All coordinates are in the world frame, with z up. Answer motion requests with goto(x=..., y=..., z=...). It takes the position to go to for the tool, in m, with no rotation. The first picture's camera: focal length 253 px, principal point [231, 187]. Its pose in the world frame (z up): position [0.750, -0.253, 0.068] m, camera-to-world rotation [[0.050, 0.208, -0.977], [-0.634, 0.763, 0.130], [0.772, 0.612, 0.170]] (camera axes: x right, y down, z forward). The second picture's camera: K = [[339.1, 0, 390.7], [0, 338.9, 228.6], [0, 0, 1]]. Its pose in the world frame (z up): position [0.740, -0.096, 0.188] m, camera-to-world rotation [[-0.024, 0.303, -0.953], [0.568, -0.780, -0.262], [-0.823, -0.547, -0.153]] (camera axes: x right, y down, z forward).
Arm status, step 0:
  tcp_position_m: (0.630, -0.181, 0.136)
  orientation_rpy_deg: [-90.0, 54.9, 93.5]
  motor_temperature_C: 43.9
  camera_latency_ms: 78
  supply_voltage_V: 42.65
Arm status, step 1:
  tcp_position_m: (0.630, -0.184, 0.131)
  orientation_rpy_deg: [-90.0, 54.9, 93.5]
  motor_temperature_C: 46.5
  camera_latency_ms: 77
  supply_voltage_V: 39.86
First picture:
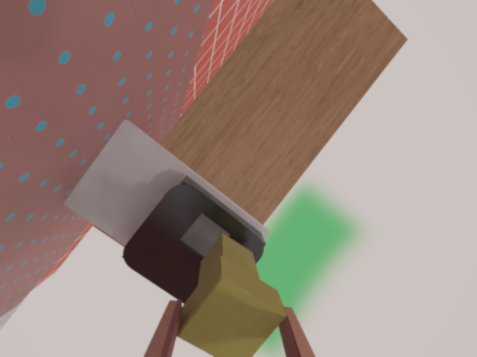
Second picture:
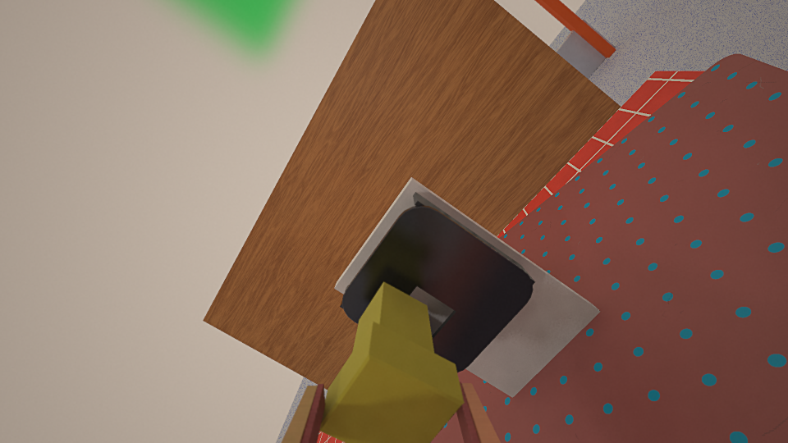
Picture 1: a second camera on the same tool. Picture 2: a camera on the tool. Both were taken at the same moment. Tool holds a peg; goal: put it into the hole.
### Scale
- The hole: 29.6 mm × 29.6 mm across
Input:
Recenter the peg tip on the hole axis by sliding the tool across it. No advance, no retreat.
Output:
goto(x=0.630, y=-0.182, z=0.111)

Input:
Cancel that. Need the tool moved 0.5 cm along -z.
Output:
goto(x=0.630, y=-0.184, z=0.126)

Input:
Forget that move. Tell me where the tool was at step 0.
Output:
(0.630, -0.181, 0.136)
